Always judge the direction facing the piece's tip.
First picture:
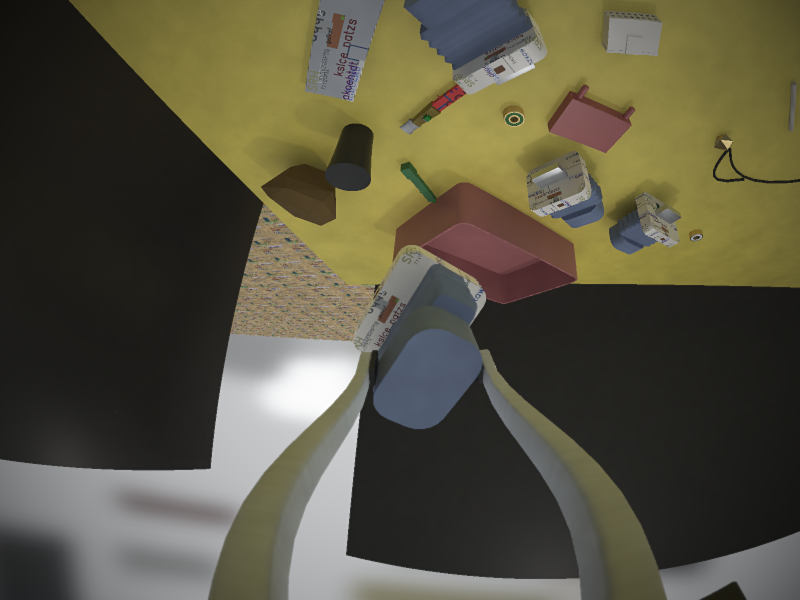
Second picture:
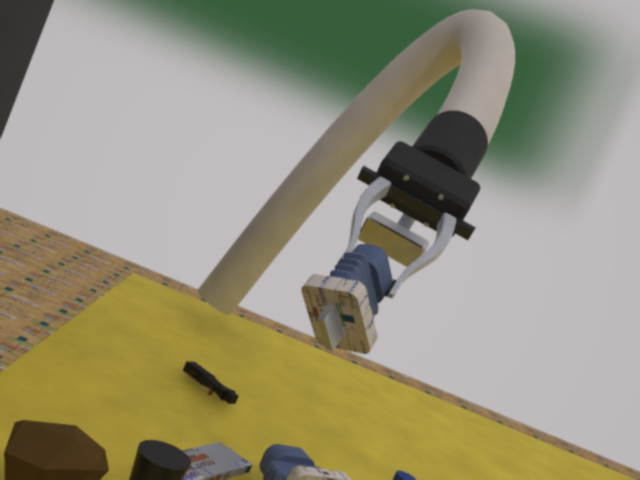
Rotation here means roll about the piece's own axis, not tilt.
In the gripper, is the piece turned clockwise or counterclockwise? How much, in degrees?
counterclockwise, 31°

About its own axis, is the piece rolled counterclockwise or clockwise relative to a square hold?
counterclockwise

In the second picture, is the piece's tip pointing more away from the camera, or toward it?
toward
